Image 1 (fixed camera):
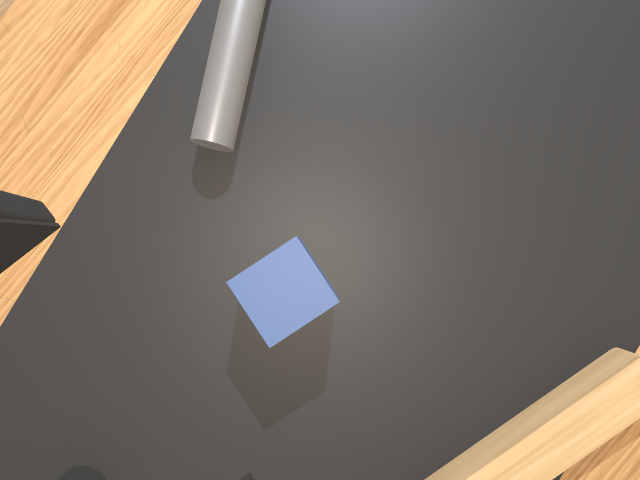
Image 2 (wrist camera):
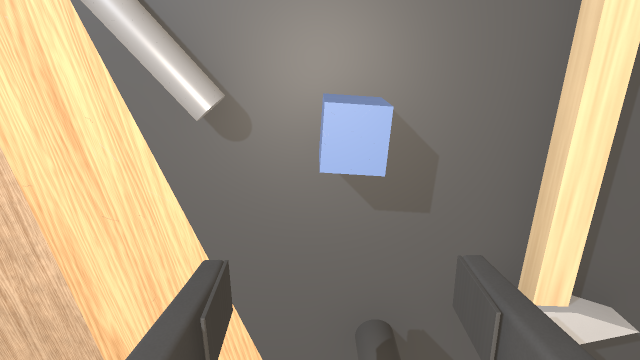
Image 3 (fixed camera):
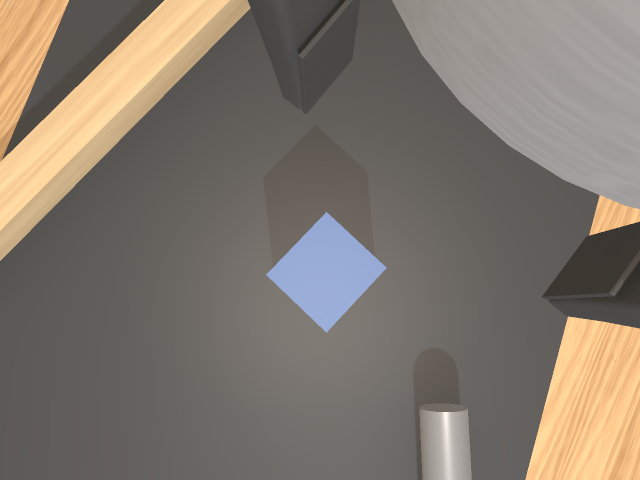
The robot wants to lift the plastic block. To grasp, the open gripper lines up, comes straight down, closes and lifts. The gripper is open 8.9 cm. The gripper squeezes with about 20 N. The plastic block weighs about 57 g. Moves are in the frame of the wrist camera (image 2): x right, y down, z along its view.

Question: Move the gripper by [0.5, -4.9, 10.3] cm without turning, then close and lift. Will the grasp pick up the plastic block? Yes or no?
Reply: Yes
